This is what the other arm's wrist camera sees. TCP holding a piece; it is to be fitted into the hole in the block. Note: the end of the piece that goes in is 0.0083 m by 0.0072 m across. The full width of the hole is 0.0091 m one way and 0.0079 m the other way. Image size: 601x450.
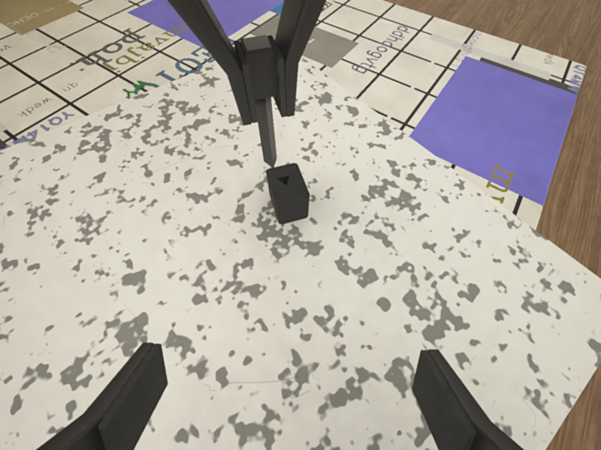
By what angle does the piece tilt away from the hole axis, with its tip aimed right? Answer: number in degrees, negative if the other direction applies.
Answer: 0.1

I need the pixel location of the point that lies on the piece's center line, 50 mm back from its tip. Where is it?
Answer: x=261, y=85

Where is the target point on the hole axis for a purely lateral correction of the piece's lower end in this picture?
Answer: x=282, y=155

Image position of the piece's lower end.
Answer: x=271, y=162

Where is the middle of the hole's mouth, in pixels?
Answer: x=284, y=179

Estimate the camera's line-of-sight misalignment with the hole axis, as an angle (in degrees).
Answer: 38.1°

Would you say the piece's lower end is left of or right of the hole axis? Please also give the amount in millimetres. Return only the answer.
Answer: left, 7.3 mm

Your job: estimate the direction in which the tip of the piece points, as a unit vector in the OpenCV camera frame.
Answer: [-0.01, 0.49, 0.87]

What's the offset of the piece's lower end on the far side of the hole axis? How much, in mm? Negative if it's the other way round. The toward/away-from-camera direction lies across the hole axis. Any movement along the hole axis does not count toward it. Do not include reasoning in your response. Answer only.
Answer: -5.0
